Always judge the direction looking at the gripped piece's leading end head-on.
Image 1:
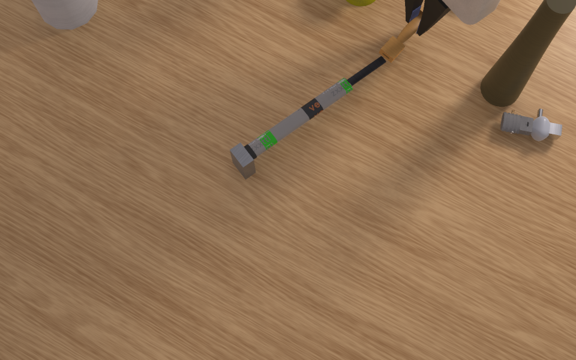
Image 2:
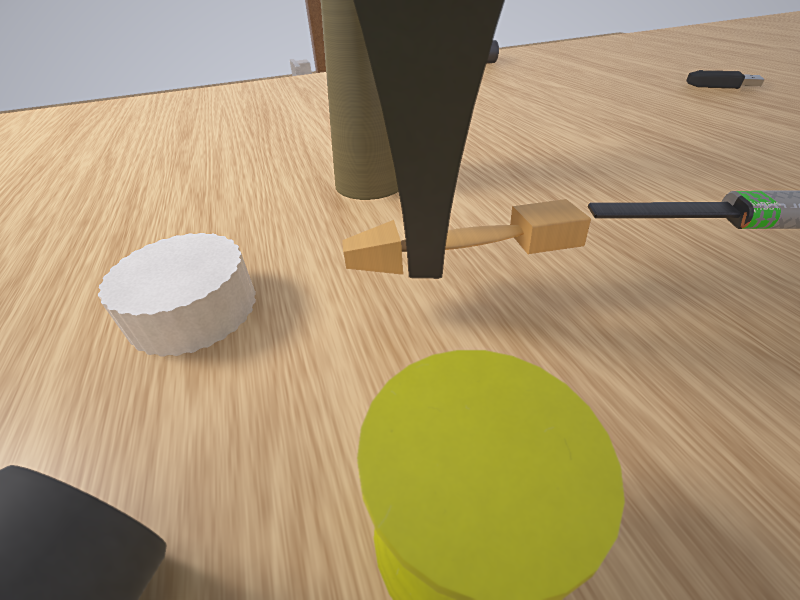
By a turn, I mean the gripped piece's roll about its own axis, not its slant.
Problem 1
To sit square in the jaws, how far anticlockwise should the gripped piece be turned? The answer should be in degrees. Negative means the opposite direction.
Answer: 5
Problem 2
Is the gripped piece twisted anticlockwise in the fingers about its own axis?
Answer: No
